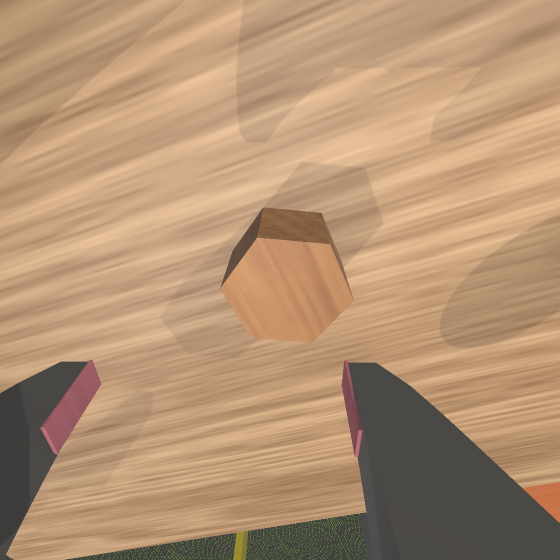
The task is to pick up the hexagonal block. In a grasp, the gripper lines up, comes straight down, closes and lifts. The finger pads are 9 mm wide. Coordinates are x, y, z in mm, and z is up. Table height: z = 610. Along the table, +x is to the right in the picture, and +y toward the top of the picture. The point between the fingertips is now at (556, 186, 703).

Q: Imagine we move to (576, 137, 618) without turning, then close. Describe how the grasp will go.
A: The fingers miss it, and close on air.

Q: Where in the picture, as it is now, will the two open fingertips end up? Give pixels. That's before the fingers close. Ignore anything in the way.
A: (227, 327) and (348, 327)
